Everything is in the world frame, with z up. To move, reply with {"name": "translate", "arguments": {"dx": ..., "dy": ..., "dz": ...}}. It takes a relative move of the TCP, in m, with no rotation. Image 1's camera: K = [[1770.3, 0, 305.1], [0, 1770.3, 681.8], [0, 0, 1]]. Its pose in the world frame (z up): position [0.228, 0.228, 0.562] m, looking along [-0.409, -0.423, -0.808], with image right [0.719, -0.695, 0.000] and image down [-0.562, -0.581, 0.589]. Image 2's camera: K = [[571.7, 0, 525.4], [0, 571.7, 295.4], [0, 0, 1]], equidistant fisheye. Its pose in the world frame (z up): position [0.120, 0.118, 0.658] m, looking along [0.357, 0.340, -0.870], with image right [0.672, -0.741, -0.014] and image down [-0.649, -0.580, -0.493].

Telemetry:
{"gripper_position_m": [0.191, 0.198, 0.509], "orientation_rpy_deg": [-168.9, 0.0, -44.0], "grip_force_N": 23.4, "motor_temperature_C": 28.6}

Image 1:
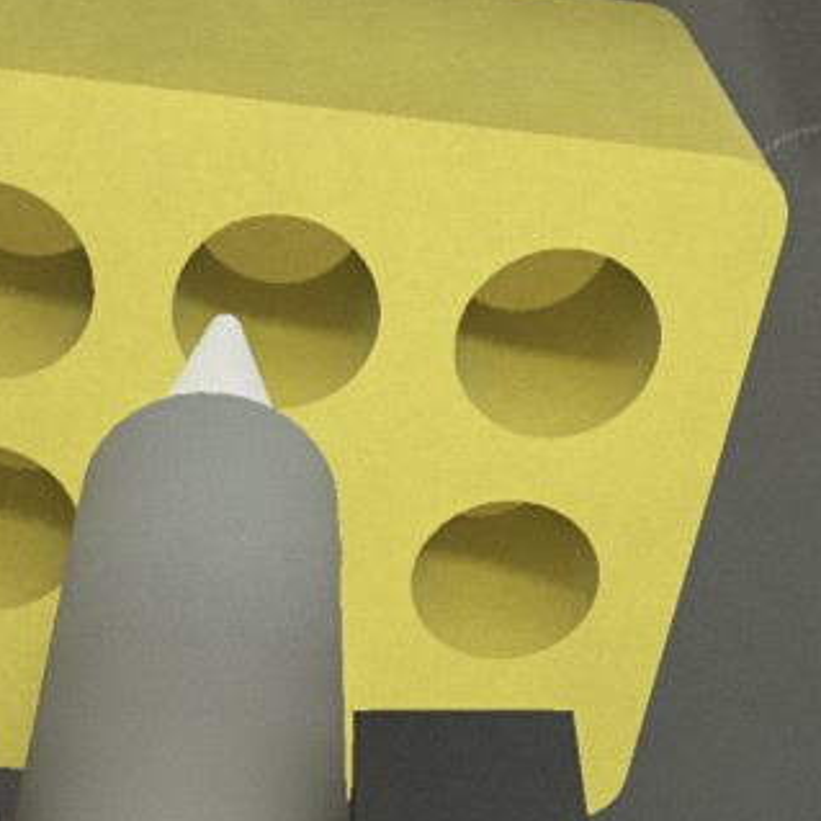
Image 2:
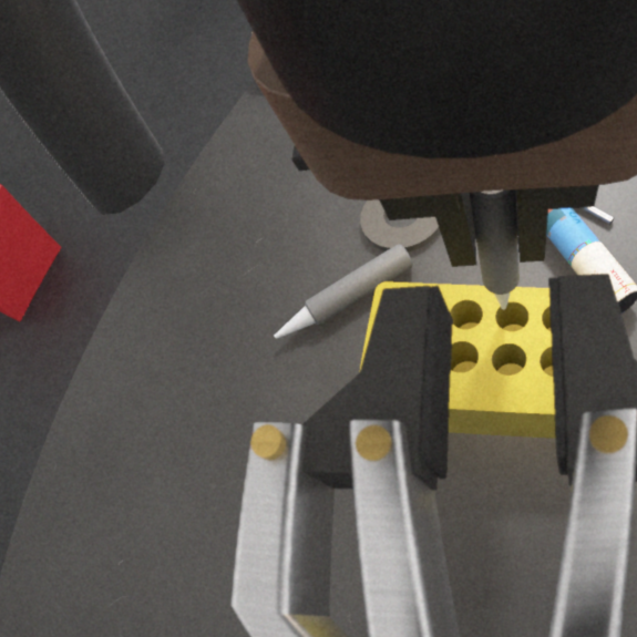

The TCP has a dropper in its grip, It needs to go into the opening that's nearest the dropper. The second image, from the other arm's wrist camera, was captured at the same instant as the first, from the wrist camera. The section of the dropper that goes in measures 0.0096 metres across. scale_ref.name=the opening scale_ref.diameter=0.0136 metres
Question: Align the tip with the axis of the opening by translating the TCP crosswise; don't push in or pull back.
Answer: {"name": "translate", "arguments": {"dx": 0.001, "dy": -0.003, "dz": 0.000}}
